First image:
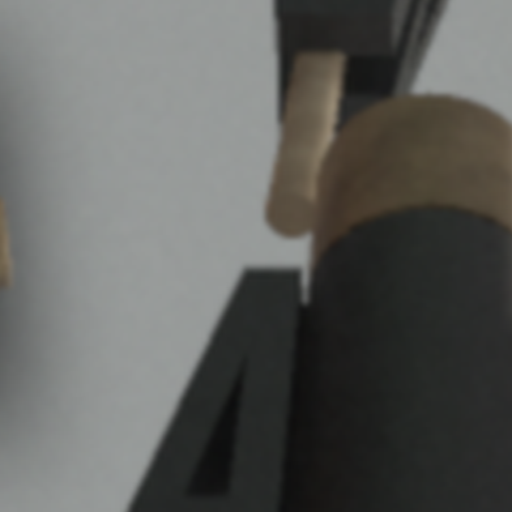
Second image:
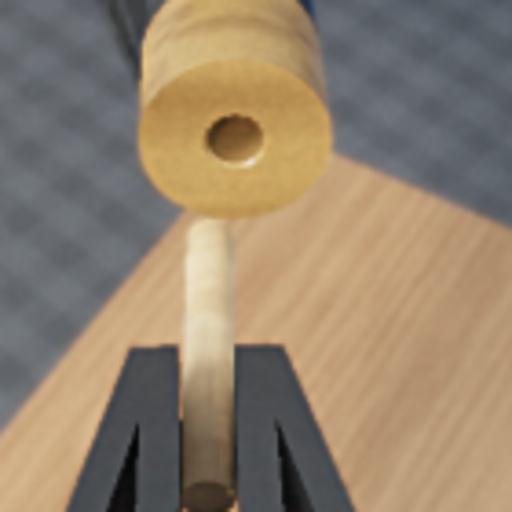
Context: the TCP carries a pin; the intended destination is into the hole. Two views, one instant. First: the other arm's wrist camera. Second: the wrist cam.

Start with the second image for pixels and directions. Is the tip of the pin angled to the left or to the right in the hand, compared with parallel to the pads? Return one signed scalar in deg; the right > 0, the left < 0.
1
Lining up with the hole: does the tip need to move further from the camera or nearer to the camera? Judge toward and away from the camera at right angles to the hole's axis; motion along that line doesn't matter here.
Nearer
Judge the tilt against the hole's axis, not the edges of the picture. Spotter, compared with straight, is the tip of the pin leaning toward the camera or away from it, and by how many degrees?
Away from the camera, 2°
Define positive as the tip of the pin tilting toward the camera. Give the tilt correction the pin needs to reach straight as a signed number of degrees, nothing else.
2
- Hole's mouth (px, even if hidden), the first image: (429, 192)
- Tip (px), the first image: (291, 215)
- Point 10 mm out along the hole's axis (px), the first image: (429, 126)
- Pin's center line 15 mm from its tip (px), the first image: (308, 122)
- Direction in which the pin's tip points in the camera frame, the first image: [-0.03, 0.60, -0.80]
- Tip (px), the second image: (210, 238)
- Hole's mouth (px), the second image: (235, 141)
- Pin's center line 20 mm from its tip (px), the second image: (208, 376)
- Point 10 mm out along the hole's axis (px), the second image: (238, 206)
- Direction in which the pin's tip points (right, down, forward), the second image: [0.00, -0.66, 0.75]
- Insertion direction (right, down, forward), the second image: [-0.02, -0.69, 0.73]
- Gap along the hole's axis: 0.2 mm
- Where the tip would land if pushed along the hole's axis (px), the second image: (210, 236)
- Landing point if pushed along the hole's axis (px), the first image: (290, 217)
